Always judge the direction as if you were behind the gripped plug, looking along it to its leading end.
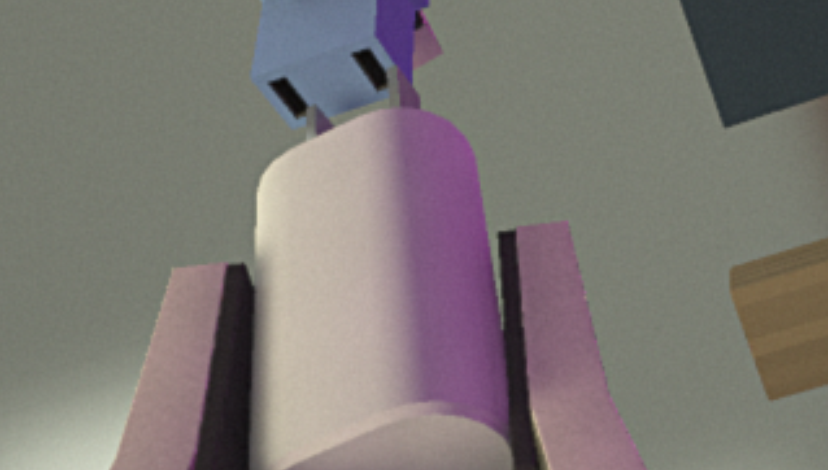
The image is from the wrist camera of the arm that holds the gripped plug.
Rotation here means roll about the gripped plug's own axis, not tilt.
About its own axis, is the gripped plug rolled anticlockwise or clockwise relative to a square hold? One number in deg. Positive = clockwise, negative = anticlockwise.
-20.6
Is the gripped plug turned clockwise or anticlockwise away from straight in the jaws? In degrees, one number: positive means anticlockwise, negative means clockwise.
20.6
